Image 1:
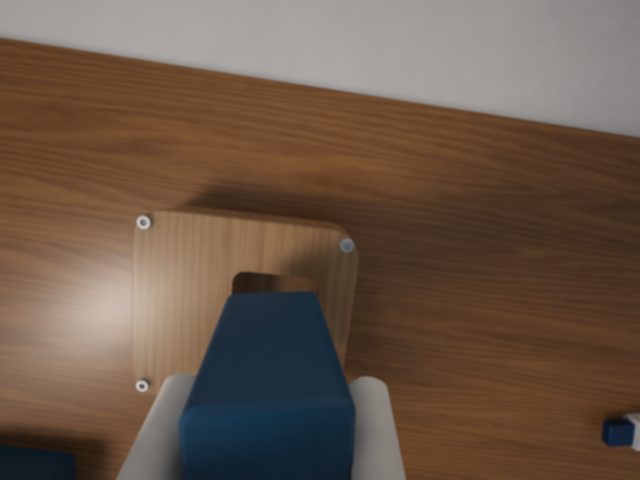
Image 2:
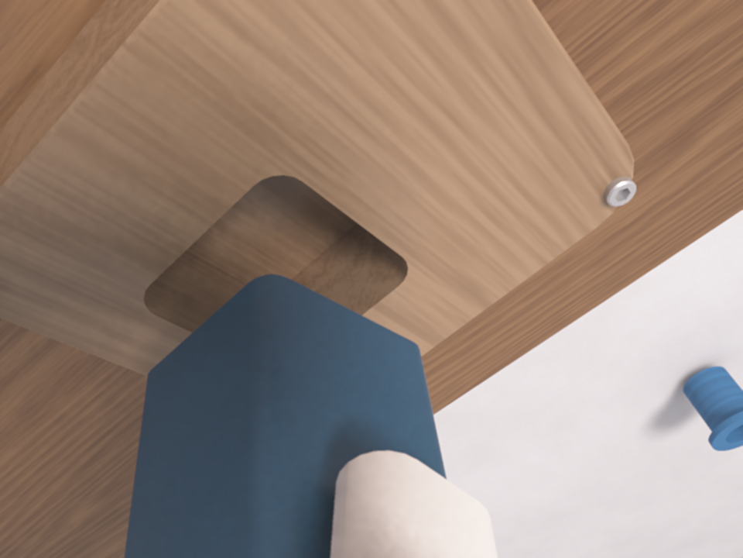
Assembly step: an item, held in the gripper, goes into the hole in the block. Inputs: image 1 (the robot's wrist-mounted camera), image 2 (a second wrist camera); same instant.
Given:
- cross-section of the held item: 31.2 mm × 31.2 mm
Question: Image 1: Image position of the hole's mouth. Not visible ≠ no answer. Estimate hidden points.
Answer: (273, 315)
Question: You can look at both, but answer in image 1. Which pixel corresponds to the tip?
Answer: (273, 332)
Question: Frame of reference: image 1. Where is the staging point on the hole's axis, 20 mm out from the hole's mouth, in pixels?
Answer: (264, 339)
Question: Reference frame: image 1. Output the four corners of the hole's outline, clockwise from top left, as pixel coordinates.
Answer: (233, 269), (320, 279), (310, 359), (227, 350)
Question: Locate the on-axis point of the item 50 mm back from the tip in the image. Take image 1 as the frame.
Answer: (271, 457)
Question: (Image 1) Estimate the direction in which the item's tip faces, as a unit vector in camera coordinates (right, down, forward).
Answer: [-0.13, -0.22, 0.97]
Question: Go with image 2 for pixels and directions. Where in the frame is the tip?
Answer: (285, 358)
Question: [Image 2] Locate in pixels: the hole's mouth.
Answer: (281, 285)
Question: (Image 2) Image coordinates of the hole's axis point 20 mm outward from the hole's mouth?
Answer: (301, 379)
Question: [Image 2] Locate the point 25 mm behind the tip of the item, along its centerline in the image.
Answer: (292, 520)
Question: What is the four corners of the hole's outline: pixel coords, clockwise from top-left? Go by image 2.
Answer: (130, 303), (277, 162), (419, 269), (285, 376)
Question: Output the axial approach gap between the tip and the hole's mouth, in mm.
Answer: 14.4 mm
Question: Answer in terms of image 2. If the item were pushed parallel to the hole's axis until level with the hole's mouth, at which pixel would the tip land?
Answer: (273, 293)
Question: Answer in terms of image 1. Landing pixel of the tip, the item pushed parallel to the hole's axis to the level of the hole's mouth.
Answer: (278, 316)
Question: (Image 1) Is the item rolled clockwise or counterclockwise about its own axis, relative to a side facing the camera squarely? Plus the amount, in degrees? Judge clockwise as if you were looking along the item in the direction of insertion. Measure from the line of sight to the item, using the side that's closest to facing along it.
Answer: counterclockwise, 1.5°
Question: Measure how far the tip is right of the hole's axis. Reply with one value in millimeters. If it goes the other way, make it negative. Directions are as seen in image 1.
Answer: 2.2
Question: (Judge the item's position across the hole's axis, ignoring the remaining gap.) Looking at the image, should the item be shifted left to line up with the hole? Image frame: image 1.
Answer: Yes
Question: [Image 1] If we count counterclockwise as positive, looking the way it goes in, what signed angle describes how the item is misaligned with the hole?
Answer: 5.7°
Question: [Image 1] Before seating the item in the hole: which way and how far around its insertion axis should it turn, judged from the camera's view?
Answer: clockwise 5.7°
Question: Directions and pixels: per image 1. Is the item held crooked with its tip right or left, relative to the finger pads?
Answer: left
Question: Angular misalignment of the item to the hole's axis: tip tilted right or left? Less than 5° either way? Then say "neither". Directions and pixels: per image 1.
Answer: left
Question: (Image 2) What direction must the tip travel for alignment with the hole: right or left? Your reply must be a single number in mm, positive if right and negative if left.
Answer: 1.7
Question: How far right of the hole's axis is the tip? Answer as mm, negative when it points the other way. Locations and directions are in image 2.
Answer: -1.7
